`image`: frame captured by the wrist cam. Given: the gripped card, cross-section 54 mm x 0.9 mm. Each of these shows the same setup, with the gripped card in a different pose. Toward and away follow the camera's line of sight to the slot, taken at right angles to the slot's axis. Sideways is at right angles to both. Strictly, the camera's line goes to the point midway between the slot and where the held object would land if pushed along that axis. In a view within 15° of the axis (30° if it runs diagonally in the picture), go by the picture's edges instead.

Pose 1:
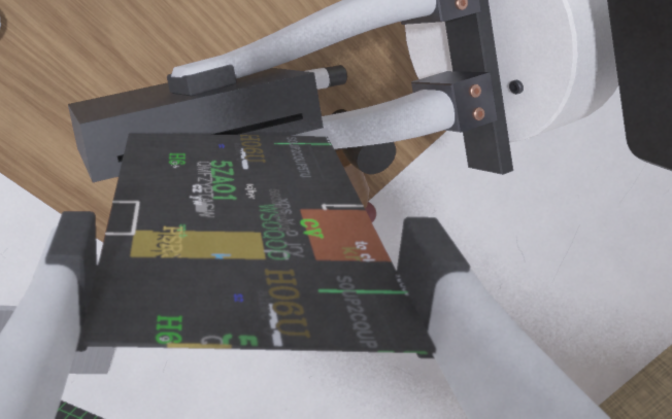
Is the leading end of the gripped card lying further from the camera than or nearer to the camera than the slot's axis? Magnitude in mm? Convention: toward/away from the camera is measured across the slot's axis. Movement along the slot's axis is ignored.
Further, 1.4 mm
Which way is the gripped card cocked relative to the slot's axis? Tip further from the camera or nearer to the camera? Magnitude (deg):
Further, 6°
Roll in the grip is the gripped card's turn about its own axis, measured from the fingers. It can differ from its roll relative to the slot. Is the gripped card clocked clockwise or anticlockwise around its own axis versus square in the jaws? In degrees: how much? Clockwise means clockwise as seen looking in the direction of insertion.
0°
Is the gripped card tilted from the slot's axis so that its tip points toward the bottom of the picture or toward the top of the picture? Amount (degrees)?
Up, 18°
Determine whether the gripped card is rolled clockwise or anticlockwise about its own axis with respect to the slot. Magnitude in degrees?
Clockwise, 10°
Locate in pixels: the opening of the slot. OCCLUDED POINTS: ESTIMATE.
(212, 137)

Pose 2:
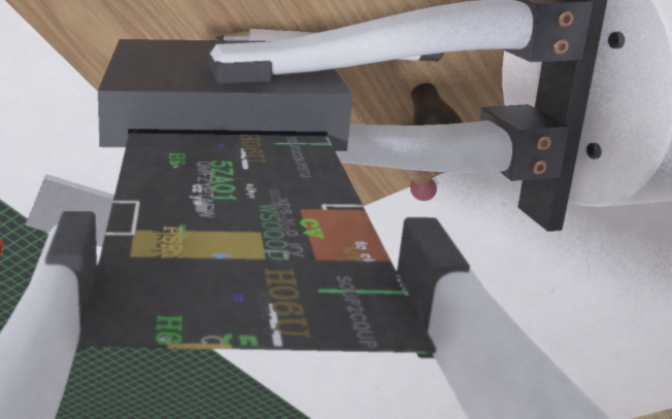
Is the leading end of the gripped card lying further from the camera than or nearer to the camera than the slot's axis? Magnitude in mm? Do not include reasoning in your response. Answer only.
0.0 mm
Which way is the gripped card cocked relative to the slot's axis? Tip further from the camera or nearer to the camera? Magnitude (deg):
0°
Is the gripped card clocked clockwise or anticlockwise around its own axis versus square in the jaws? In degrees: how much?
0°
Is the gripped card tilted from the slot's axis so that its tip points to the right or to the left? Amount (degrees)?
0°
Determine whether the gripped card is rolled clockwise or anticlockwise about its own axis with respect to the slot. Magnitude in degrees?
0°
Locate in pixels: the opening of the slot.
(227, 133)

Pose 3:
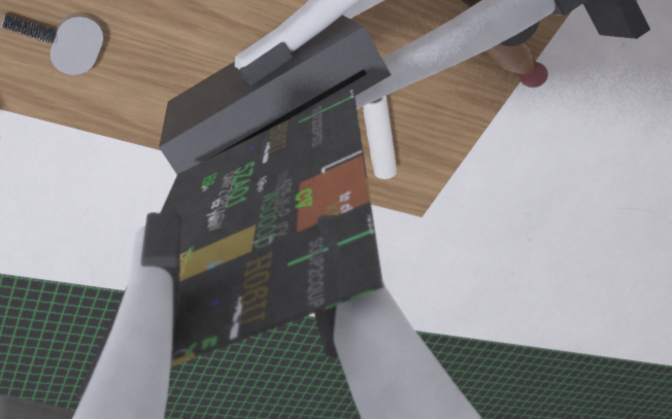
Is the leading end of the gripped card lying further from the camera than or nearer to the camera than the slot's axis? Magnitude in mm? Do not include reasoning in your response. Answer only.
Nearer, 2.9 mm
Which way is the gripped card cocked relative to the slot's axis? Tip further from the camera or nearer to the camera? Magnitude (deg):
Nearer, 2°
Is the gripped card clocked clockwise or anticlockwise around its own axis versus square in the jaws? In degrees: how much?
Anticlockwise, 32°
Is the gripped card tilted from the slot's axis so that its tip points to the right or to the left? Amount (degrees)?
Right, 11°
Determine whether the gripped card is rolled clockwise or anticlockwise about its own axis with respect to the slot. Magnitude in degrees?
Clockwise, 1°
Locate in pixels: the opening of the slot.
(282, 119)
